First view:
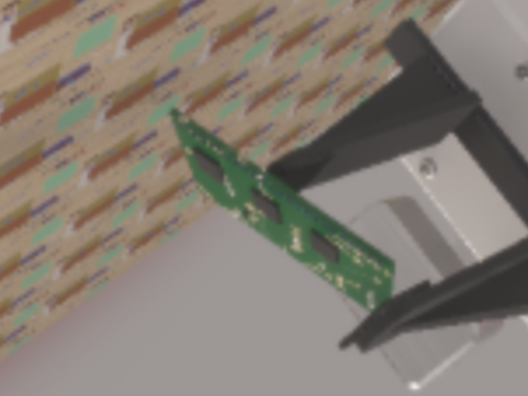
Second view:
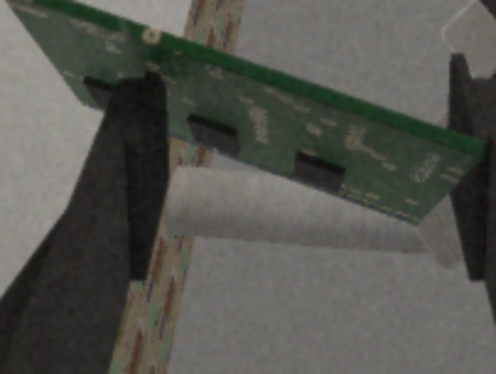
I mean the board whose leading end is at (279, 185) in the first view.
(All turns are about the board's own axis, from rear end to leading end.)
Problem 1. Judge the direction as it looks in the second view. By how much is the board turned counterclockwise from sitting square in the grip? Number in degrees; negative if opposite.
-18

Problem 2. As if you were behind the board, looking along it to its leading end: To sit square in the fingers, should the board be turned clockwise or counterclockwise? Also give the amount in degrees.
counterclockwise, 18°

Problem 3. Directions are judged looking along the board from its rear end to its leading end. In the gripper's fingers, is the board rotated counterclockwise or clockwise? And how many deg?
clockwise, 18°

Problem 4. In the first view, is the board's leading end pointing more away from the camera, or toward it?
toward
